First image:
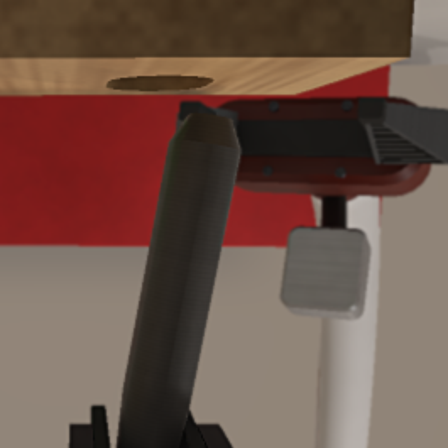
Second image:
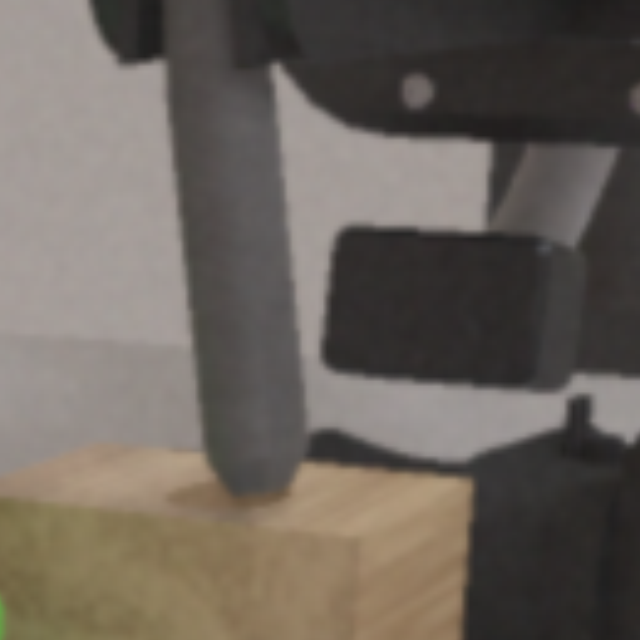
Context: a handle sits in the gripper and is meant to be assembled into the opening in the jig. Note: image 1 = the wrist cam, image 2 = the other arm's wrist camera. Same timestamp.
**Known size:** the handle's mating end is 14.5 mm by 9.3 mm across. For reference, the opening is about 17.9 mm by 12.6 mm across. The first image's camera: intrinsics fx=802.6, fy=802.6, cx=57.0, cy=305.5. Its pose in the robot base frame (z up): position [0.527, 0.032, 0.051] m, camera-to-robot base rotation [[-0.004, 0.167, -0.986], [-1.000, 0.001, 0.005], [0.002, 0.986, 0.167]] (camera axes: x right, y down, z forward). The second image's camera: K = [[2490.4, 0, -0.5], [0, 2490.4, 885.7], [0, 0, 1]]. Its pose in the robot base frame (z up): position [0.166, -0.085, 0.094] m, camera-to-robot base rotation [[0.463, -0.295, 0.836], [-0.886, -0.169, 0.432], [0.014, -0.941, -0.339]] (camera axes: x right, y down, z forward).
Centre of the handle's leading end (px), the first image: [209, 117]
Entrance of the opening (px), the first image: [158, 83]
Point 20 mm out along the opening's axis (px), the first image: [155, 246]
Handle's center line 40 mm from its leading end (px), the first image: [155, 395]
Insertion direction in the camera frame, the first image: [0.00, -0.99, -0.17]
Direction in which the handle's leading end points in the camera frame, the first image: [0.17, -0.97, -0.15]
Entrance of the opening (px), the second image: [228, 494]
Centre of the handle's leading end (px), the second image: [261, 489]
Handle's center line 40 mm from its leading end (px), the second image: [221, 100]
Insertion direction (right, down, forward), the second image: [-0.01, 0.94, 0.34]
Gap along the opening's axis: 3 mm
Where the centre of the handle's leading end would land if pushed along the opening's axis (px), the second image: [259, 520]
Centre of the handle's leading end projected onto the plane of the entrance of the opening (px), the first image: [210, 92]
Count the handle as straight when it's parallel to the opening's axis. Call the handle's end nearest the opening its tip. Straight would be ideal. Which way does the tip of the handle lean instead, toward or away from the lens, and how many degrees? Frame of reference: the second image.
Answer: Toward the lens, 5°
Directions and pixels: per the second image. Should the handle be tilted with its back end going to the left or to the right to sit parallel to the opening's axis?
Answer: Right
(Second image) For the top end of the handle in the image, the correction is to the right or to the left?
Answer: right
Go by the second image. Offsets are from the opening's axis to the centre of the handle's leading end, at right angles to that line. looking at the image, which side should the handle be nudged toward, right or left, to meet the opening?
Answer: left
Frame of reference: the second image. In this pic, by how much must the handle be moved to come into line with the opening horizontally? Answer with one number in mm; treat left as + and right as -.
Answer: +4 mm
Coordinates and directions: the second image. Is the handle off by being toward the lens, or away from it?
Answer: Toward the lens, 14 mm.
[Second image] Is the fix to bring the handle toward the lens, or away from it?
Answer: Away from the lens, 14 mm.
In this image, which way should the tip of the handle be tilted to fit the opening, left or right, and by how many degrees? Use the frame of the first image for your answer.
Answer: Left, 9 degrees
